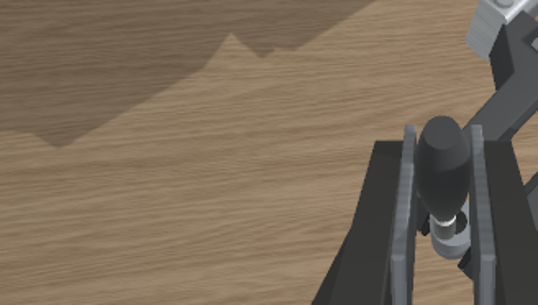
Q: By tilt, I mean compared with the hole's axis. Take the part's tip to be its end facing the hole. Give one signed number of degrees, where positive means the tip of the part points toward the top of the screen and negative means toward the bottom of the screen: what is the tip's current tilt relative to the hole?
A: -9

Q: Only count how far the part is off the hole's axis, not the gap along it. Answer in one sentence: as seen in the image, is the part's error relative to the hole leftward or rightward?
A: Its error is leftward.

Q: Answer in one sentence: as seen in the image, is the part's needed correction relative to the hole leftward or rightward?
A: Its needed correction is rightward.

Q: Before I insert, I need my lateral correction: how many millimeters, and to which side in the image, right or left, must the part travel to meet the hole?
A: 1.6 mm, right

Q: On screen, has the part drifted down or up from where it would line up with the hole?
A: Down

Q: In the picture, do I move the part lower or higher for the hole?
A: Move it higher in the picture.

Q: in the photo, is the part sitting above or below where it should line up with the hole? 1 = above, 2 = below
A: 2
